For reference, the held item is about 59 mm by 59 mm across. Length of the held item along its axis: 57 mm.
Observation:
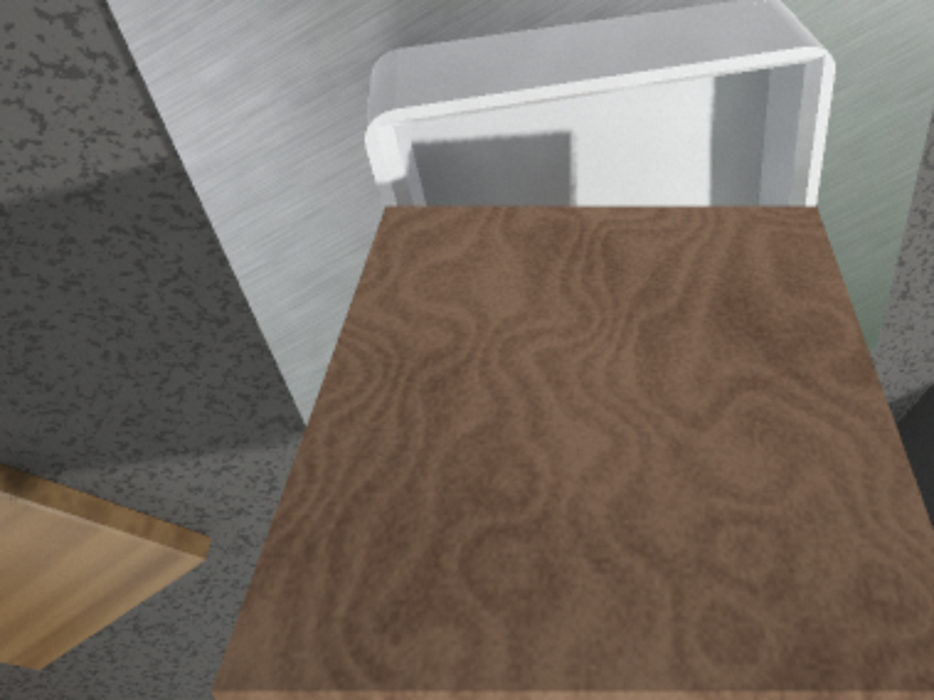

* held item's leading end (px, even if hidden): (601, 341)
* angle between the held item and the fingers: 7°
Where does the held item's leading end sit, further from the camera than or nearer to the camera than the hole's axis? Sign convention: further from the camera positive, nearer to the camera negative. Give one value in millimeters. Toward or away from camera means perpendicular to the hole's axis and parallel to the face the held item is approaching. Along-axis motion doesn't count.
5.2
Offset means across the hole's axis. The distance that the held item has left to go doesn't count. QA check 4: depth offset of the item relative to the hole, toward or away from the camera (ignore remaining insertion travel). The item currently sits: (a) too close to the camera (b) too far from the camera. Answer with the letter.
b
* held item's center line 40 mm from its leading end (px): (601, 624)
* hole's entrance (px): (618, 253)
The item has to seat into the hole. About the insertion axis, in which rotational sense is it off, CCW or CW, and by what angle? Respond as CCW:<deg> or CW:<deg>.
CW:3
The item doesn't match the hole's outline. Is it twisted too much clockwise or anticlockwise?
clockwise
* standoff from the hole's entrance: 12.4 mm
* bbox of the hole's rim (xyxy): [392, 68, 811, 403]
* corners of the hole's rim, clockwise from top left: (392, 134), (811, 68), (778, 337), (462, 403)
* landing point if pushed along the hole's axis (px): (587, 284)
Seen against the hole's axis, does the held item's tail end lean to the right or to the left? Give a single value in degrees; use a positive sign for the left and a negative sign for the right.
11
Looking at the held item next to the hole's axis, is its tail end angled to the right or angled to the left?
left
